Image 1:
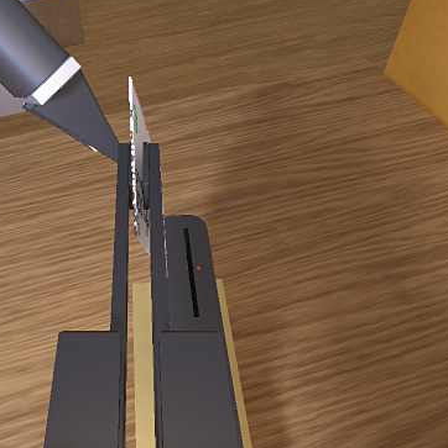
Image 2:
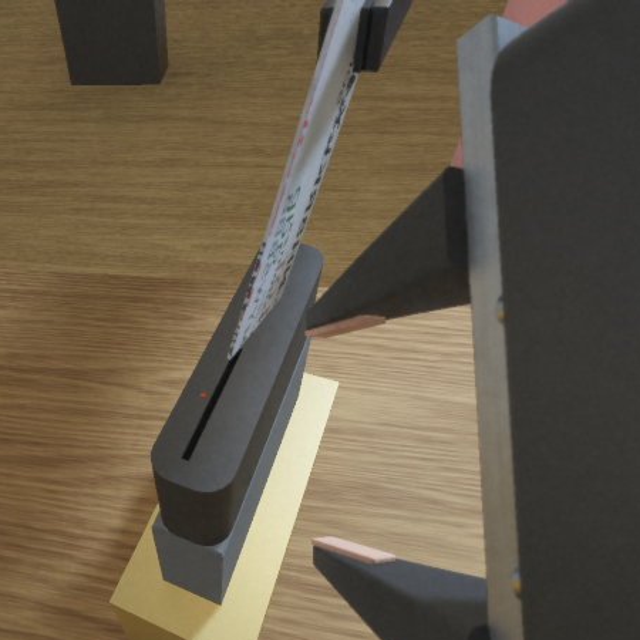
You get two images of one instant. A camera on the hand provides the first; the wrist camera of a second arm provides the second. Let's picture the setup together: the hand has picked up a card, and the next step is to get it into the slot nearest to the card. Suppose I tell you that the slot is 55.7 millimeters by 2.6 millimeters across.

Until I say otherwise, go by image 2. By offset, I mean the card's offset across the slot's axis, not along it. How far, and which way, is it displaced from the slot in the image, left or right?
13 mm right
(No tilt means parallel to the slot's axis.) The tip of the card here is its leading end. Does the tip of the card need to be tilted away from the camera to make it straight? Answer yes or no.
yes
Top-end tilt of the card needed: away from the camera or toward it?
The top end needs tilting 19.2° toward the camera.
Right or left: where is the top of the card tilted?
right
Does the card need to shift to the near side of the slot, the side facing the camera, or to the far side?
far
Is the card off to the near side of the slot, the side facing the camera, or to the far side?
near
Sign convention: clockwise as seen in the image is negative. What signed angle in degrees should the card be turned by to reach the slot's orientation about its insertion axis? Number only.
2.0
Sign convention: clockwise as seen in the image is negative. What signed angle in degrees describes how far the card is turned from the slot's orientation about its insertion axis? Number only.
-2.0
